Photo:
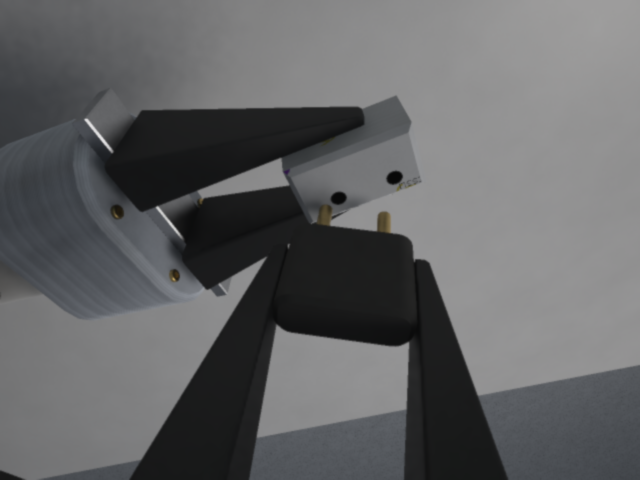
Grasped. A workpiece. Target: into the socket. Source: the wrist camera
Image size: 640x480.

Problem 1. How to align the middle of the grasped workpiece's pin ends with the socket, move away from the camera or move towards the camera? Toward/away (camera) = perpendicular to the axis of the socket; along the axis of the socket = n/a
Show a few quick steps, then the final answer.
Tip at (355, 212), socket at (366, 188)
Gap along the axis ≈ 3.2 mm
Pushed straight in, it lands at (353, 206)
Its miss has a component of 13.7 px away from the camera
Scale that way ≈ 2.41 px/mm
Offset = 13.7 / 2.41 = 5.7 mm
So: towards
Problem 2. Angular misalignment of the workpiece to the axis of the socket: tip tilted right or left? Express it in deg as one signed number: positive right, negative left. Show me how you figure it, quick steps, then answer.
Tip at (355, 212)
30 mm back along its center line: (348, 275)
If it were straight, that would be at (373, 278)
The difference has a component of 22.8 px left
At about 3.63 px/mm, that's 22.8 / 3.63 = 6.3 mm
Its tail end leans asin(6.3 / 30) = 12° that way, so its tip points right
So: +12
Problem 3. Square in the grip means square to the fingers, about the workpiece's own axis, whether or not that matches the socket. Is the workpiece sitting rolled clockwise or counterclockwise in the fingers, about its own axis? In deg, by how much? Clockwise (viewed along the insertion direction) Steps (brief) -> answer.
Across its tip, its midline runs from (320, 208) to (390, 216)
Square in the fingers, that would run from (319, 208) to (390, 216)
So it's rolled about 1° clockwise
So: 1 degree clockwise
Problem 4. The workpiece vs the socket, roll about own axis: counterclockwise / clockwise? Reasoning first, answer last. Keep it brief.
Across its tip, its midline runs from (320, 208) to (390, 216)
Matched to the socket, that would run from (322, 219) to (389, 204)
So it's rolled about 24° clockwise
So: clockwise
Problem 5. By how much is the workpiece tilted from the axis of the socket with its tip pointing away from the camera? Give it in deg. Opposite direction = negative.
+6
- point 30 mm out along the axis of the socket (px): (386, 251)
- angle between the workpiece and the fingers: 14 degrees
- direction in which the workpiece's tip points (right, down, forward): [0.13, -0.63, 0.77]
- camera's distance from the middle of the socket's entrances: 14.5 cm
